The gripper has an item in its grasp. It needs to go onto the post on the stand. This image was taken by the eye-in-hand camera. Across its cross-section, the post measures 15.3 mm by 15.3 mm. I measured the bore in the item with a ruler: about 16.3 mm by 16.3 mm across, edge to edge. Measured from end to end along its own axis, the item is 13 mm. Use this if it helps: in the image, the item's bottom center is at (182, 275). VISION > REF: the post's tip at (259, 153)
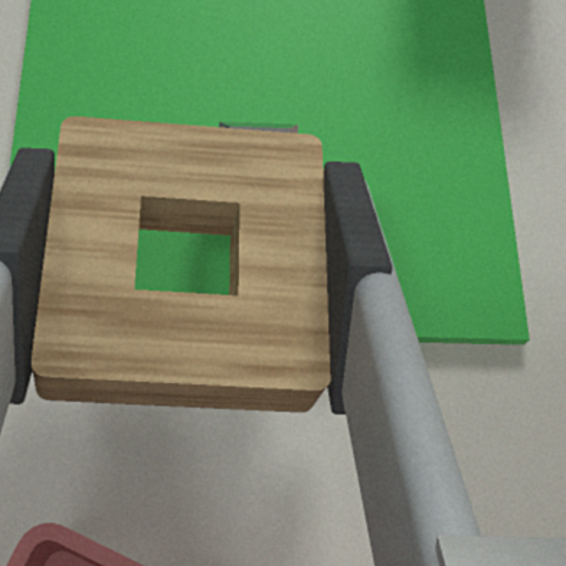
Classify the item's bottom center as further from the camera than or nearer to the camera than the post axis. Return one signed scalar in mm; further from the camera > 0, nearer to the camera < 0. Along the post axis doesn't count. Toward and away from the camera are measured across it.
-27.2
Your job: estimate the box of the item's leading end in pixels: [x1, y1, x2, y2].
[33, 152, 314, 413]
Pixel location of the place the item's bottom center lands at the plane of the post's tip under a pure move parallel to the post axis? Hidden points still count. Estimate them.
(181, 284)
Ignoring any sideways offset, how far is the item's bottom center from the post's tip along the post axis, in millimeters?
4.4 mm
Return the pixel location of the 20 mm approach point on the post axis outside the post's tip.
(269, 102)
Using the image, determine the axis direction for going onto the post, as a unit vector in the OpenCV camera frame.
[-0.06, 0.47, 0.88]
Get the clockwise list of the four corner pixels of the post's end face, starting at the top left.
(230, 126), (289, 128), (290, 182), (229, 180)
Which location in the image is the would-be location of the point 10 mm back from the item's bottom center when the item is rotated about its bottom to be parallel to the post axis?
(183, 255)
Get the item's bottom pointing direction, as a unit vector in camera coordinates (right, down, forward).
[-0.13, 0.52, 0.85]
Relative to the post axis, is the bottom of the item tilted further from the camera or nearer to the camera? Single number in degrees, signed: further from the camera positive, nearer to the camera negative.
-3.9
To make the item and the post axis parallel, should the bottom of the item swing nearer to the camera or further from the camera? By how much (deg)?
Further, 3.9°
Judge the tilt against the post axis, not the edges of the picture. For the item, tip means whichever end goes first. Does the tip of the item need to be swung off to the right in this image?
Yes.
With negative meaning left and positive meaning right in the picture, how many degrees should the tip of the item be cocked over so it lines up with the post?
3.4°
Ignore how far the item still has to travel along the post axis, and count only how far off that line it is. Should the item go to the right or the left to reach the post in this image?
The right
